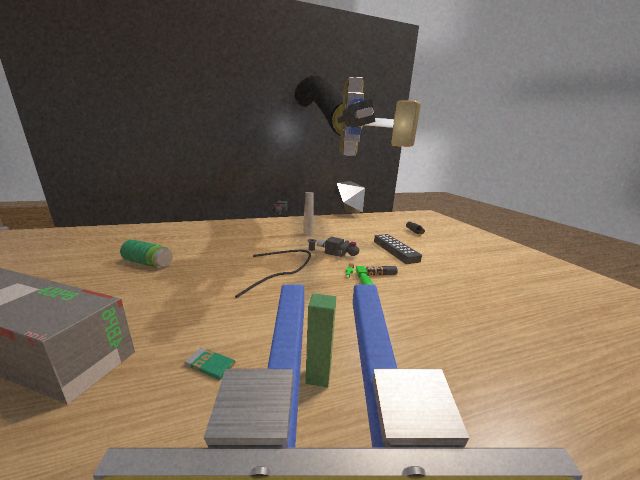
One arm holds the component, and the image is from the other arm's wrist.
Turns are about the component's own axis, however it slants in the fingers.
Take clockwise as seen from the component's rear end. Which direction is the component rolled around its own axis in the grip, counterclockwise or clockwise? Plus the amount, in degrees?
16.1 deg clockwise
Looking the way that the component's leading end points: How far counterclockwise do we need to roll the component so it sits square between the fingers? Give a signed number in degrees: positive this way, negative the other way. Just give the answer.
16.1
